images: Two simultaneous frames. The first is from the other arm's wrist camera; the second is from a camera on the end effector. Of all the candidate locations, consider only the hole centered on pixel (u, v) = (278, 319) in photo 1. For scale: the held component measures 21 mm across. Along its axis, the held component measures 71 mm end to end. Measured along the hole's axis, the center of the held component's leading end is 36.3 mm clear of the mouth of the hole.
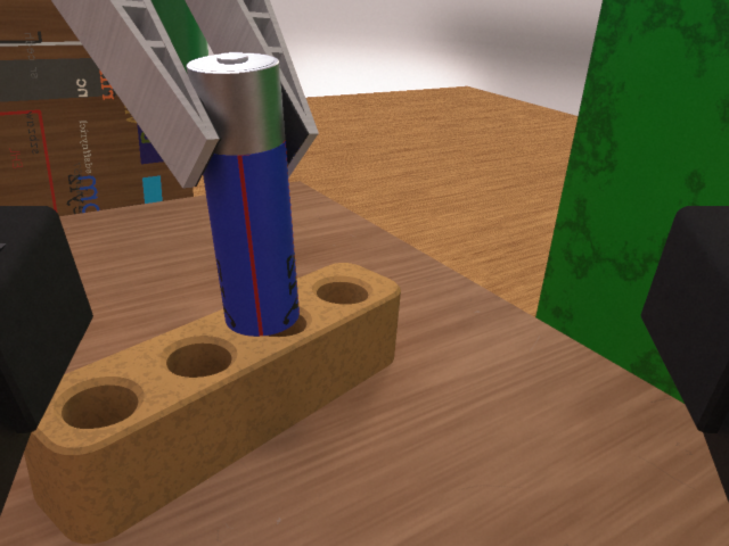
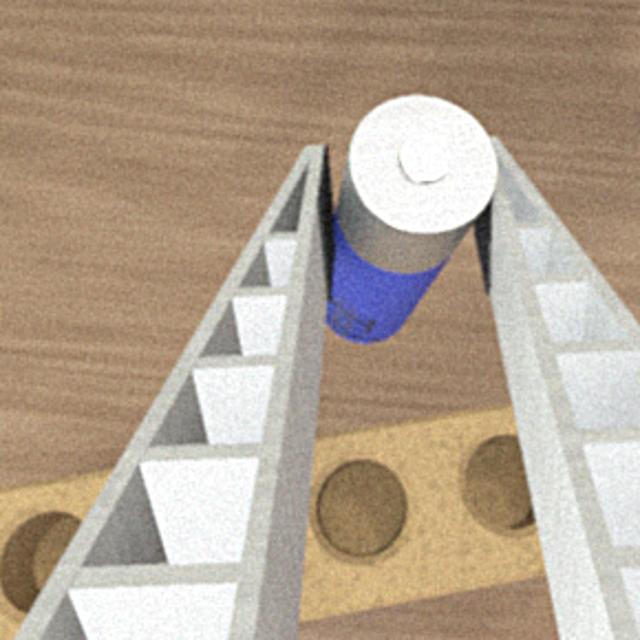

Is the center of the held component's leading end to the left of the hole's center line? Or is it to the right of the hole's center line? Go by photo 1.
left

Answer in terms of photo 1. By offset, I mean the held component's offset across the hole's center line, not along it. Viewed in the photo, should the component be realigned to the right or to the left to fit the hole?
Right

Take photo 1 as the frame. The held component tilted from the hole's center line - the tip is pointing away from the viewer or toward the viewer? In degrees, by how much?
3 deg away

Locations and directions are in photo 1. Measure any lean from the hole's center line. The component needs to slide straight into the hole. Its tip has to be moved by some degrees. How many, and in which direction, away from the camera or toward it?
3 degrees, toward the camera.

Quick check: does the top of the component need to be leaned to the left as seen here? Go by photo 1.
No.

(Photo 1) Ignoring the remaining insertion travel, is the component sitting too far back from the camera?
No.

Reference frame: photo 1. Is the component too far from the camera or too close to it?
Too close to the camera, by 60 mm.
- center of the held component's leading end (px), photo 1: x=262, y=316
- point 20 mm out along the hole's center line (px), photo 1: x=278, y=273
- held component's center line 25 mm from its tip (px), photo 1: x=253, y=237
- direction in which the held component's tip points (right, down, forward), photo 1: [0.02, 0.86, 0.51]
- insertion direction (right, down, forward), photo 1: [-0.06, 0.89, 0.45]
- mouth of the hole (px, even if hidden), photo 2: x=206, y=533
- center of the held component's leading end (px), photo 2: x=365, y=297
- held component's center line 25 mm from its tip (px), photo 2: x=380, y=261
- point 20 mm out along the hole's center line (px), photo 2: x=190, y=534
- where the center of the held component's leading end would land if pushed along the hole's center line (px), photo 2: x=362, y=335
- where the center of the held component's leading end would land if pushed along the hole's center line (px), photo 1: x=263, y=417

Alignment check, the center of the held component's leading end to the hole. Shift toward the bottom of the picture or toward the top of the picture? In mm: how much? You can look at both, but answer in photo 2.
48 mm down

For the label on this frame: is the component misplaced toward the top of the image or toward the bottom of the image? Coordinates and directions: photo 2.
Top
